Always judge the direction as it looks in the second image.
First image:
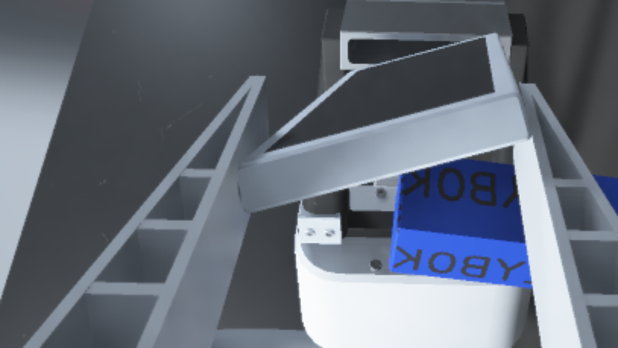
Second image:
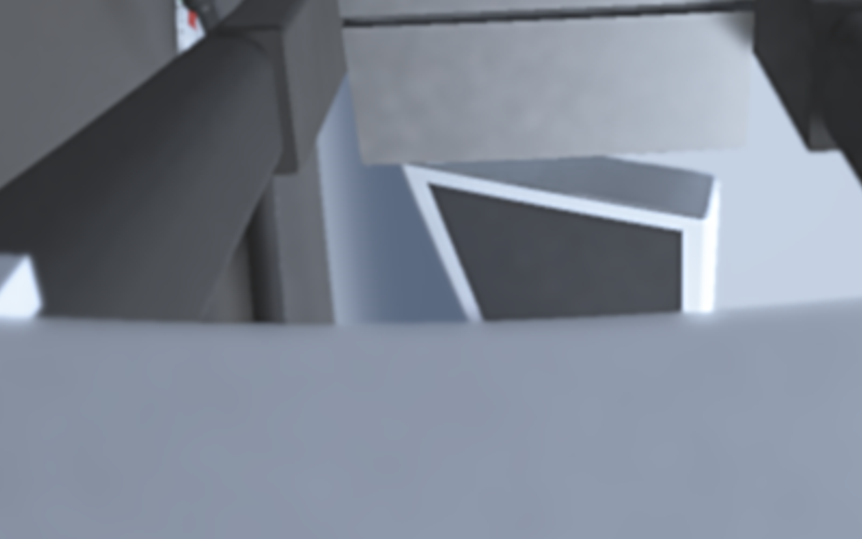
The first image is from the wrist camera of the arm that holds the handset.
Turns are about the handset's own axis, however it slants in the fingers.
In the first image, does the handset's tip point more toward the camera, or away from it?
Away

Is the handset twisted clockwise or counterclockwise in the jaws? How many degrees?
Clockwise, 17 degrees

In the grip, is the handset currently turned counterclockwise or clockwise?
Clockwise
